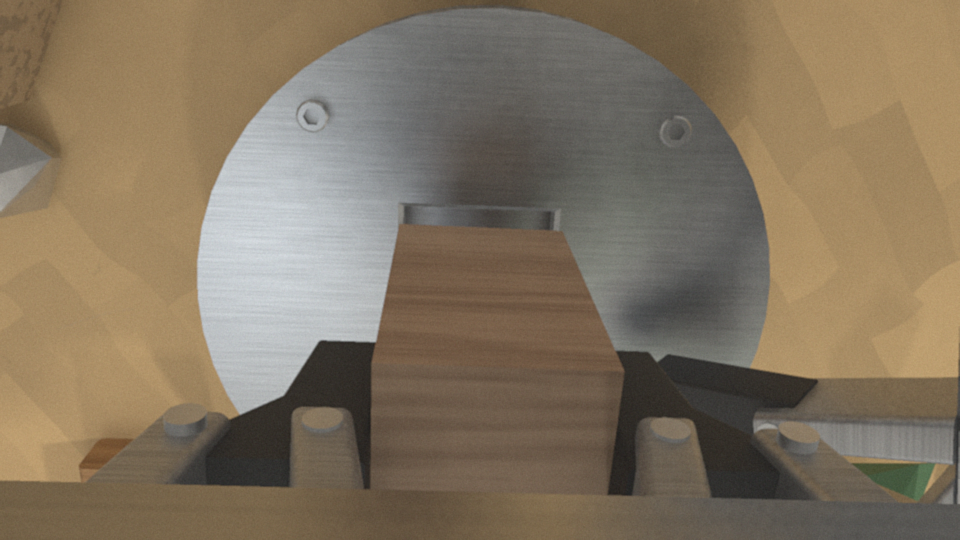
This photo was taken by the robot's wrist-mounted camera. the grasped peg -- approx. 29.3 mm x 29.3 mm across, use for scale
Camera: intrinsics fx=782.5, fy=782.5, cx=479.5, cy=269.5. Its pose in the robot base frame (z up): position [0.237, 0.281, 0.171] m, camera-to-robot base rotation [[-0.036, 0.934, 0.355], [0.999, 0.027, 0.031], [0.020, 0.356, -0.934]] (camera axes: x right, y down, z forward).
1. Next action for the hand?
Move the grasped peg 3.2 mm farther from the camera. Then slide it straight in.
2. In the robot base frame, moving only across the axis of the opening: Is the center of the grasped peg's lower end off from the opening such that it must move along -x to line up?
no
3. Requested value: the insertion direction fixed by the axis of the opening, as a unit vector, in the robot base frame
[0.00, 0.00, -1.00]
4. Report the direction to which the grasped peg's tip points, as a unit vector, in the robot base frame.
[0.00, -0.02, -1.00]
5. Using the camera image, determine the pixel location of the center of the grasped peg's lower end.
(476, 302)
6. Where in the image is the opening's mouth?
(476, 281)
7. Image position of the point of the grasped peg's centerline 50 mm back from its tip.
(490, 458)
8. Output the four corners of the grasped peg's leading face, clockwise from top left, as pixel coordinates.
(399, 223), (562, 230), (548, 375), (396, 370)
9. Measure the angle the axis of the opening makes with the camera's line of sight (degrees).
22°
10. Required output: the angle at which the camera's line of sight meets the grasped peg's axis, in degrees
23°
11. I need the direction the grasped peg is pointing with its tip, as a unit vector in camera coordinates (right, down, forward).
[-0.04, -0.35, 0.93]
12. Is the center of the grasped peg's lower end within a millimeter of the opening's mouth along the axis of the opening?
no
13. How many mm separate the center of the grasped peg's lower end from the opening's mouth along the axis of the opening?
19.0 mm
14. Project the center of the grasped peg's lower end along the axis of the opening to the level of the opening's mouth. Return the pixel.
(475, 266)
